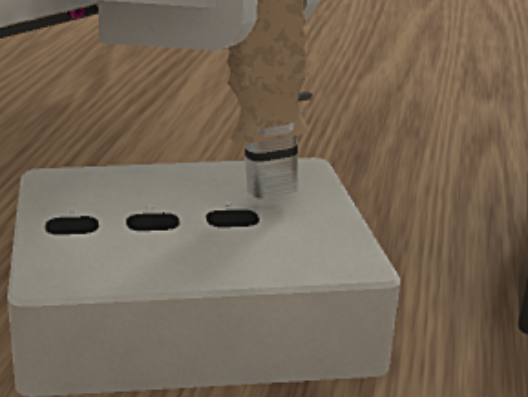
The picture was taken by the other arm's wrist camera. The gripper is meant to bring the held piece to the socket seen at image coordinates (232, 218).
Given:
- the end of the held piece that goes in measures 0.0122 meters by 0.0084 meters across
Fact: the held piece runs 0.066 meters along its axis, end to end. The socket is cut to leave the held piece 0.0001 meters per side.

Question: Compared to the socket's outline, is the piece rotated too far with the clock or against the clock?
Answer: against

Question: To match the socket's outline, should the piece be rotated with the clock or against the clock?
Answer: with

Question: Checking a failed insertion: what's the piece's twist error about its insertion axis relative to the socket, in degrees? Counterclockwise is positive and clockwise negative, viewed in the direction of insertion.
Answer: 12°

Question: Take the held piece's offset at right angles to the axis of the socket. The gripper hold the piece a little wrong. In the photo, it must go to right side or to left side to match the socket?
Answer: Left side

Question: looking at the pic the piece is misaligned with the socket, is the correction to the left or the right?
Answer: to the left

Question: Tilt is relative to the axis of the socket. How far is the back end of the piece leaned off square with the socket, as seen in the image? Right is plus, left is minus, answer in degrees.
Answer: -5°

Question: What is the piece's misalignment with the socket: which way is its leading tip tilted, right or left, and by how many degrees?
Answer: Right, 5 degrees

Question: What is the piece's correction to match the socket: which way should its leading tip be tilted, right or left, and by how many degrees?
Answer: Left, 5 degrees

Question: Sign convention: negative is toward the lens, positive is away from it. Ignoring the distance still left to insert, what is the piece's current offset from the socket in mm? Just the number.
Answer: 9.0

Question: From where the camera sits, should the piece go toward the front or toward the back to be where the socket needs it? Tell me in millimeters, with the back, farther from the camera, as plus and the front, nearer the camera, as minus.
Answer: -9.0 mm

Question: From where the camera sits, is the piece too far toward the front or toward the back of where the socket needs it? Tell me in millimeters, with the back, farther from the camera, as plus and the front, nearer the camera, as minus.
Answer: +9.0 mm

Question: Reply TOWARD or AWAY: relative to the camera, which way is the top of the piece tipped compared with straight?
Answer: AWAY

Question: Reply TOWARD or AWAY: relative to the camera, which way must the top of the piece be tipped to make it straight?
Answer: TOWARD
